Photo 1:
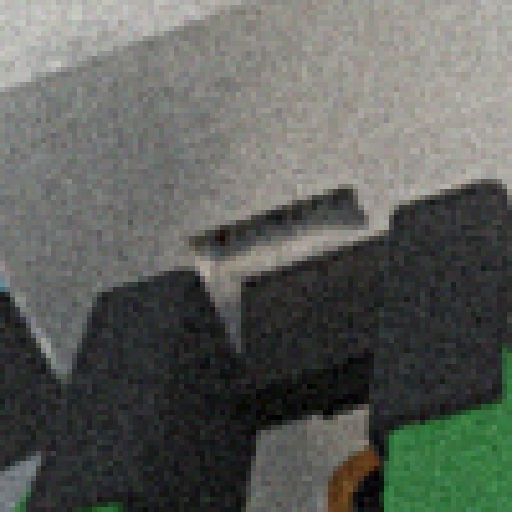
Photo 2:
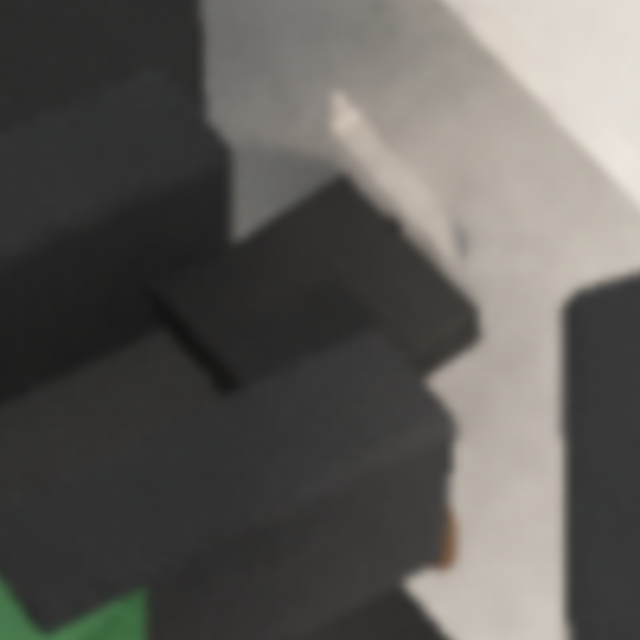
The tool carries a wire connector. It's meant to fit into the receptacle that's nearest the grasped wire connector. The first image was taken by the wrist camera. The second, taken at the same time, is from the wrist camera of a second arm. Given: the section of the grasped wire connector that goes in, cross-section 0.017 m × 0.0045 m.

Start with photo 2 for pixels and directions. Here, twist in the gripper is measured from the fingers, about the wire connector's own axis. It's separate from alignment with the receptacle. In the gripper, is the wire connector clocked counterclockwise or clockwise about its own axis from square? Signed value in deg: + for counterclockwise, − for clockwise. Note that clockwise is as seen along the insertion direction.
0
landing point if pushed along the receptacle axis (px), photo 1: (327, 264)

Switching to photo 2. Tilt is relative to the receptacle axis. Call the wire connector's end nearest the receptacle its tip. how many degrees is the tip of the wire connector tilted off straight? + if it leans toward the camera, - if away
+3°

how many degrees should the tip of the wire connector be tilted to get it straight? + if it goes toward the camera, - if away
-3°
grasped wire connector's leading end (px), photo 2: (413, 254)
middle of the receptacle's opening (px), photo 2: (397, 179)

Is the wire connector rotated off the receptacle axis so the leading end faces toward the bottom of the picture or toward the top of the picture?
up

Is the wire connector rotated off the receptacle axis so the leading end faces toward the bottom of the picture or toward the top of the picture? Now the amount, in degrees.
6 degrees up
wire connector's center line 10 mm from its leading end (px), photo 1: (331, 332)

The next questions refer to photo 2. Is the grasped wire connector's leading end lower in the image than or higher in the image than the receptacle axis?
lower

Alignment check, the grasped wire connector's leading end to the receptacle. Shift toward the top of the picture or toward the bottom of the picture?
up
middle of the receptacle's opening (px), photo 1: (276, 232)

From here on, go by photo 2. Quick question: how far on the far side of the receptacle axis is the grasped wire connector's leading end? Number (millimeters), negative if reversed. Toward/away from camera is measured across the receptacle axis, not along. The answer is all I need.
2.2

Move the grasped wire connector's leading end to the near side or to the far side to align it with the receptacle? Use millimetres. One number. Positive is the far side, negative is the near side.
-2.2

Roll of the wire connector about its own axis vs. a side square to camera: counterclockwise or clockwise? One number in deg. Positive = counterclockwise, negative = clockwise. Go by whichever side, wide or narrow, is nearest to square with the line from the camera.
31
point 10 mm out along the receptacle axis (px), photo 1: (268, 289)
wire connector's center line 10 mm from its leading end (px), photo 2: (308, 324)
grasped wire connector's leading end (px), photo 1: (327, 268)
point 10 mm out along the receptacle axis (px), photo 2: (286, 236)
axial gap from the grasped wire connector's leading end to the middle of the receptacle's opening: 0.8 mm
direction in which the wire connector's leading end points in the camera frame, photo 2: [0.78, -0.54, 0.33]
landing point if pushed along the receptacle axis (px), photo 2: (421, 250)
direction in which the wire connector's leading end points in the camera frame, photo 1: [-0.11, -0.58, 0.81]

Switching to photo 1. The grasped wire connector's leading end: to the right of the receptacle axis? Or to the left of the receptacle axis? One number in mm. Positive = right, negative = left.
5.3

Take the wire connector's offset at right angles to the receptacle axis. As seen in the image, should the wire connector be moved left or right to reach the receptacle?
Left

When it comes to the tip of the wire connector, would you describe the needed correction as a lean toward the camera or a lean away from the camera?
Away
